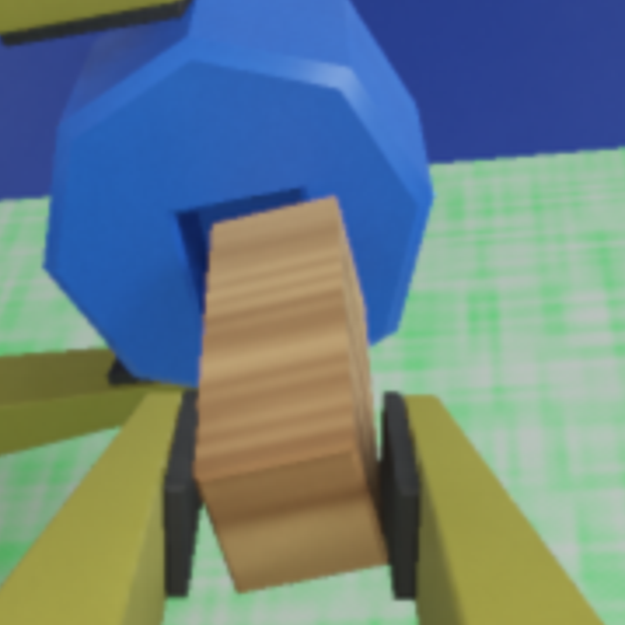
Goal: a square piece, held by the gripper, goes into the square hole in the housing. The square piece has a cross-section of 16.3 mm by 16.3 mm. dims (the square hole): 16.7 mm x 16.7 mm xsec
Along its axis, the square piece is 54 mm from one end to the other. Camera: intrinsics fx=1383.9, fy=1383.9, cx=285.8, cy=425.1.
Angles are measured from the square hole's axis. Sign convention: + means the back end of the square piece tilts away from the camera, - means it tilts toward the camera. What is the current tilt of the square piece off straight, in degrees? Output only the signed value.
+3
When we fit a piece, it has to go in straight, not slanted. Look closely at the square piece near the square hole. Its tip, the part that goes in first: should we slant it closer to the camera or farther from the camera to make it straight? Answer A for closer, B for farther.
B
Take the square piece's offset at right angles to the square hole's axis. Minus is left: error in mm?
5.1 mm
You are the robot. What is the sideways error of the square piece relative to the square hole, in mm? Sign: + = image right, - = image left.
+5.1 mm
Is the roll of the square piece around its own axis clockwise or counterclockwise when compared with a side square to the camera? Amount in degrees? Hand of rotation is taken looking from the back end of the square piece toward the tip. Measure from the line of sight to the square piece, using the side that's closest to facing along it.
14° counterclockwise
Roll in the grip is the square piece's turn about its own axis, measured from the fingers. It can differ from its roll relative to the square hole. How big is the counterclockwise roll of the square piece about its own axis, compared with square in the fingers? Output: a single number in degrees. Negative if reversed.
15
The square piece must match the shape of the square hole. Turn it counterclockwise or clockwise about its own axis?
Clockwise
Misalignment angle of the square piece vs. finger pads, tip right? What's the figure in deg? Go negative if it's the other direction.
-1
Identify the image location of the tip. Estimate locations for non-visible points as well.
(289, 262)
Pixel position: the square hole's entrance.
(251, 263)
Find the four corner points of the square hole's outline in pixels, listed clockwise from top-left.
(174, 217), (300, 193), (324, 307), (204, 328)
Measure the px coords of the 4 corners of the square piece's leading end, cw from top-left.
(218, 225), (332, 198), (358, 298), (249, 322)
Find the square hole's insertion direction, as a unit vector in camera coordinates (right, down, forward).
[0.01, -0.53, 0.85]
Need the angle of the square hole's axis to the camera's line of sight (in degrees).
26
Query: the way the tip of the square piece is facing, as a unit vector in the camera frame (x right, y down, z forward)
[-0.01, -0.58, 0.81]
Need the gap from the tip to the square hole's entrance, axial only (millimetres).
1.5
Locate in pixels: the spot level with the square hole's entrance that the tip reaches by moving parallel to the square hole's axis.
(289, 257)
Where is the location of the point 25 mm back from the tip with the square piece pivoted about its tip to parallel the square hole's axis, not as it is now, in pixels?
(287, 355)
